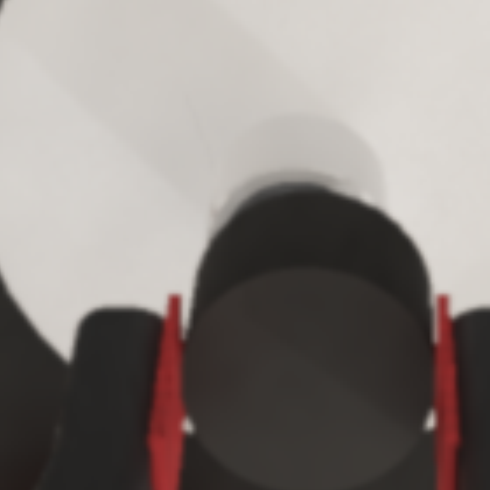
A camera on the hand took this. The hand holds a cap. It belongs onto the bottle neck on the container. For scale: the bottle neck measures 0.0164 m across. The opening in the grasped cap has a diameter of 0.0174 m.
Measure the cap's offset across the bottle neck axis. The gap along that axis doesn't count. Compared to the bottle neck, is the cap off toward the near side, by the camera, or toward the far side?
Toward the far side, 0.8 mm.
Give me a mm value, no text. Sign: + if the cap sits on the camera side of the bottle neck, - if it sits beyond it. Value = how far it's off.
-0.8
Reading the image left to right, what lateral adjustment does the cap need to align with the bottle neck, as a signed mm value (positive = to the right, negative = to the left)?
-1.6 mm
